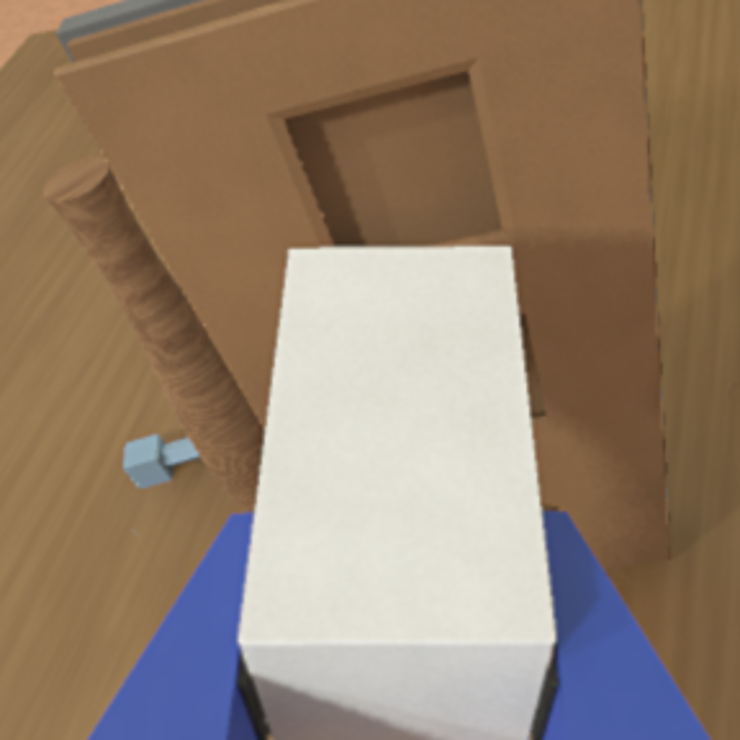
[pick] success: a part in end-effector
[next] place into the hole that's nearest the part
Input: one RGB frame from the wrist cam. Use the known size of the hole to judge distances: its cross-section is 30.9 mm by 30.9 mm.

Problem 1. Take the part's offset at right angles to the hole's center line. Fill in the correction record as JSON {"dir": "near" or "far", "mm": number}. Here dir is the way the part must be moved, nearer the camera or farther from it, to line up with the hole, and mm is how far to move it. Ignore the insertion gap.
{"dir": "far", "mm": 1}
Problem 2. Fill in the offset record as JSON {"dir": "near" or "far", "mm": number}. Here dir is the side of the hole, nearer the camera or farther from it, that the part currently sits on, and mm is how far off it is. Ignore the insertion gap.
{"dir": "near", "mm": 1}
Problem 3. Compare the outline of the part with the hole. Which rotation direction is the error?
Clockwise
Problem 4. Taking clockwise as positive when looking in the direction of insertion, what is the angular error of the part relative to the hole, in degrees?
14°
